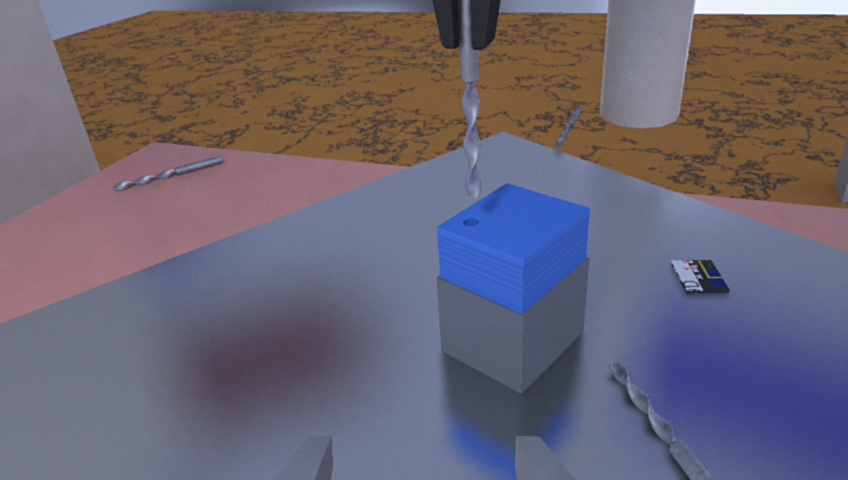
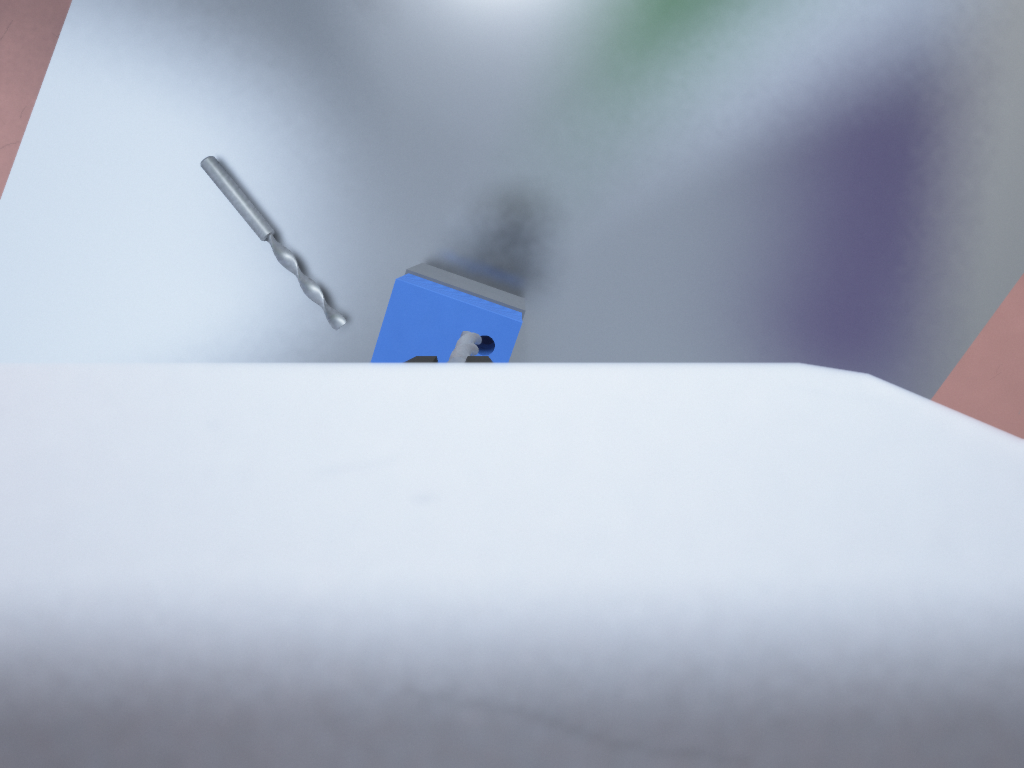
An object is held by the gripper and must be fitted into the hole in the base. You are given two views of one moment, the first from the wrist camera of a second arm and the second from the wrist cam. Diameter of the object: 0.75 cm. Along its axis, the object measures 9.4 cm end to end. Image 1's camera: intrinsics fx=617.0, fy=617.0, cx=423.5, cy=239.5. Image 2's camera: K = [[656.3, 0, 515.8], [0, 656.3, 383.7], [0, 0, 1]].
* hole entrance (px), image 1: (470, 222)
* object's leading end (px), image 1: (473, 195)
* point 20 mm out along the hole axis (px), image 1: (469, 184)
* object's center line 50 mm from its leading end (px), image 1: (470, 85)
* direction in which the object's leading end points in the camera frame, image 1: [0.07, 0.86, 0.51]
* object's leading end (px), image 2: (471, 337)
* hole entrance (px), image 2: (484, 345)
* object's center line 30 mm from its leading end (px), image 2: (464, 354)
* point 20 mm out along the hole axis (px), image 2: (481, 355)
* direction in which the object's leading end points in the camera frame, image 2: [0.00, -0.24, 0.97]
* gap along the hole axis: 18 mm
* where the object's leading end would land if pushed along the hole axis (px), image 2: (474, 329)
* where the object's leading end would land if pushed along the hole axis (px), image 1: (474, 229)

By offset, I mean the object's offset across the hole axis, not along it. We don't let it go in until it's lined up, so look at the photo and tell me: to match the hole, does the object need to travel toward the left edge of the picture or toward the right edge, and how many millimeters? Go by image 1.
Toward the left edge, 1 mm

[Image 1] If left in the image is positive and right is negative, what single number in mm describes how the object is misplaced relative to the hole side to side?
-1 mm

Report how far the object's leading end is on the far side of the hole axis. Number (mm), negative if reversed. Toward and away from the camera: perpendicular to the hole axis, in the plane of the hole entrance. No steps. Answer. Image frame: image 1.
-7

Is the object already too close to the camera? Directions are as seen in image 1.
Yes

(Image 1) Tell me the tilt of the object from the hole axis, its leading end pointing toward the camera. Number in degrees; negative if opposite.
0

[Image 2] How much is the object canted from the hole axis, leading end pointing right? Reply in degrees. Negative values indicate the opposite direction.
0
